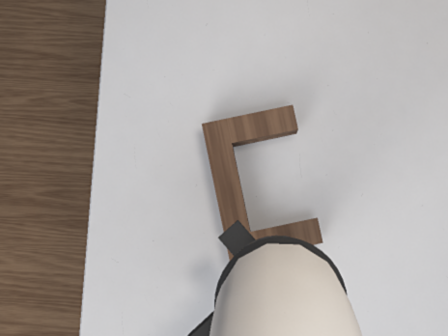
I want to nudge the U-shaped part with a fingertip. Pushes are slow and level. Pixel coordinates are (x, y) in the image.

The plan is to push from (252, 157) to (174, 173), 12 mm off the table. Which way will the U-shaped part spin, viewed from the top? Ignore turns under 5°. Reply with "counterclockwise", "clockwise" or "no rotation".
counterclockwise
